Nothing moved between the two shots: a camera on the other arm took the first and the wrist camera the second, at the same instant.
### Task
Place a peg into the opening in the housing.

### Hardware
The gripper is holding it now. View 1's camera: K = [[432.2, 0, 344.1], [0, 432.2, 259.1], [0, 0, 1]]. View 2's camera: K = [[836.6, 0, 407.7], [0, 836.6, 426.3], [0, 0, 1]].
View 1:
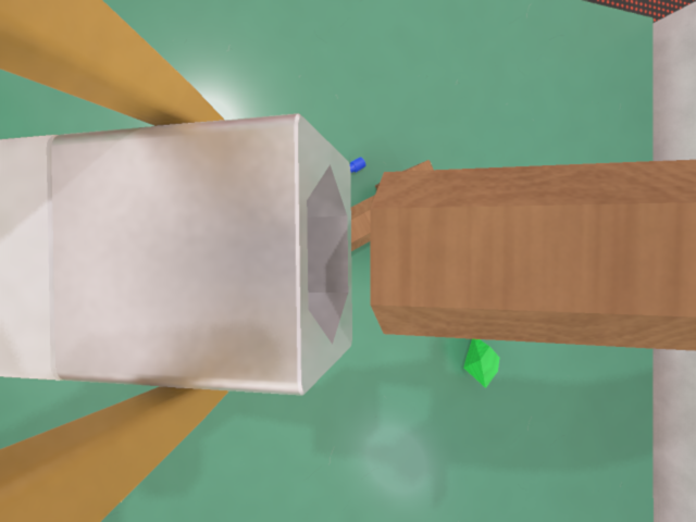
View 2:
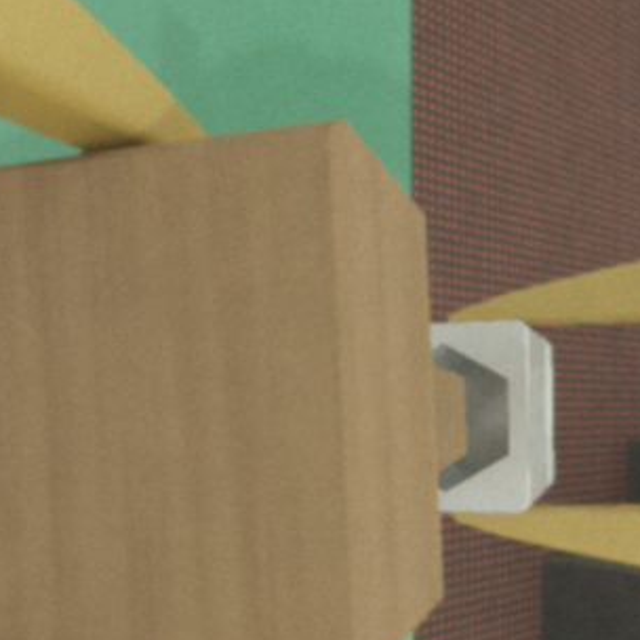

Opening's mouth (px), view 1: (331, 254)
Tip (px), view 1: (383, 253)
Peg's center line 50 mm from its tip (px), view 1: (674, 255)
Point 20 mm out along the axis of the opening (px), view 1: (440, 253)
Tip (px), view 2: (401, 419)
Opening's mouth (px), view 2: (444, 417)
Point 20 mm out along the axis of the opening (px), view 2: (423, 419)
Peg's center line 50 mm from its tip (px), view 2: (328, 417)
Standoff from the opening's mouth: 9 mm
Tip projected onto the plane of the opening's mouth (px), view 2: (411, 418)
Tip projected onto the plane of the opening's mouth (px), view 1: (340, 254)
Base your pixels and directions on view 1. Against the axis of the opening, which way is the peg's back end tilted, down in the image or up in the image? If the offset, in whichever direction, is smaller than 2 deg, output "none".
none
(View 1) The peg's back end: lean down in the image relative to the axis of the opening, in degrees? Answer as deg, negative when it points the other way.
1
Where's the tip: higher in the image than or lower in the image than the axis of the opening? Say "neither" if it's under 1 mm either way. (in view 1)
neither
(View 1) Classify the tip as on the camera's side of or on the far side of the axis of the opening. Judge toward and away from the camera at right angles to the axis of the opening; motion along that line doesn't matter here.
Far side
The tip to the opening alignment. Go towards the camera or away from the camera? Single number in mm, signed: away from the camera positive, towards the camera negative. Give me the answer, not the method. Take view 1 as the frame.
-8
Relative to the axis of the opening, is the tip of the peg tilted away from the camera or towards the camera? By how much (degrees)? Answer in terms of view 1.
Away, 2 deg
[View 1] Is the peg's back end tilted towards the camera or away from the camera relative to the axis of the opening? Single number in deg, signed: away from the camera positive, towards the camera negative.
-2
